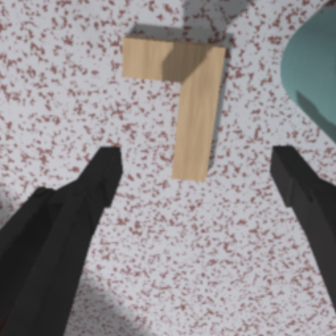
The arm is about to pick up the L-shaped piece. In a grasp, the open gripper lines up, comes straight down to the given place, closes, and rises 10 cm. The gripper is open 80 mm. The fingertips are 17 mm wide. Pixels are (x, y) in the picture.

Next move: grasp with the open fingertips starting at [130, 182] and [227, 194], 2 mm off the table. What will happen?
The fingers miss it, and close on air.
